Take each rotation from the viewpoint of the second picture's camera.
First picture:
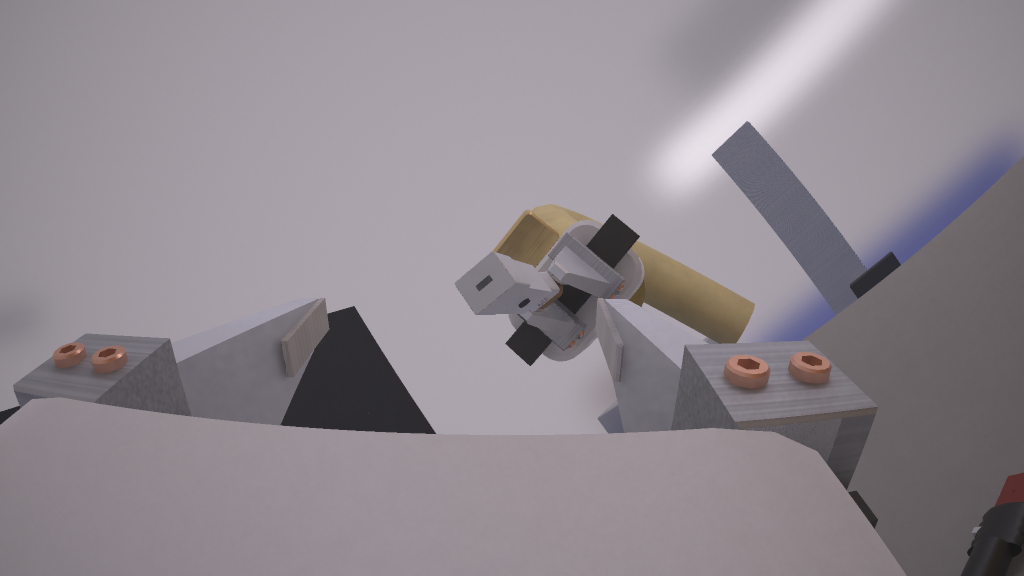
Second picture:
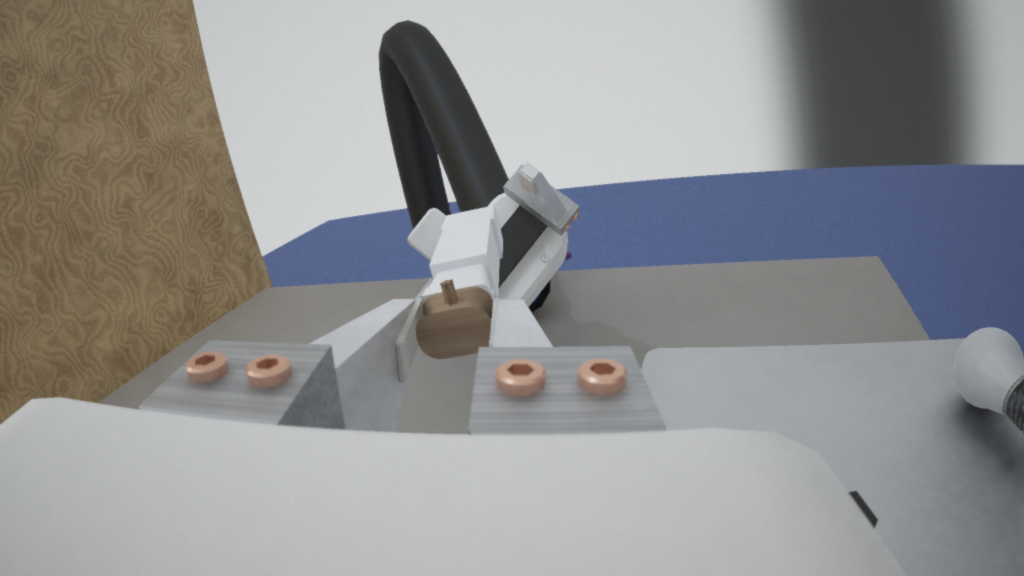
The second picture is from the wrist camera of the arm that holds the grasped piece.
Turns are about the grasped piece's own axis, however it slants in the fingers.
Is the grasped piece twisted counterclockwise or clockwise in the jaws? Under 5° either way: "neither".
counterclockwise
